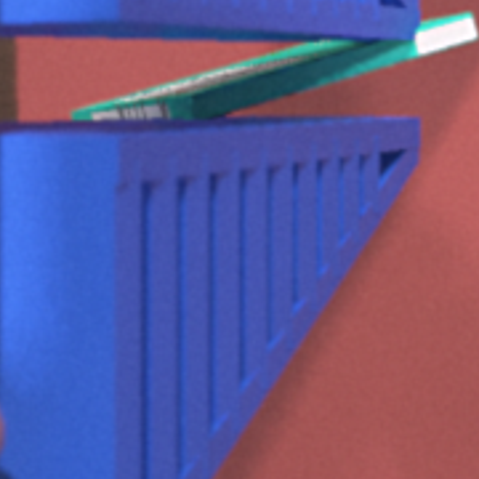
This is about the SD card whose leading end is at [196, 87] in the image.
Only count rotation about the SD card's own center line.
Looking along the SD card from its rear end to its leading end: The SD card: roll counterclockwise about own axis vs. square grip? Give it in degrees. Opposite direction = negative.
+15
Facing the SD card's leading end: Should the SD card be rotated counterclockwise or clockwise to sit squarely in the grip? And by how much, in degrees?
Counterclockwise, 15 deg
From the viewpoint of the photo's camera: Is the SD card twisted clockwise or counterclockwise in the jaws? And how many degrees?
Counterclockwise, 15 deg
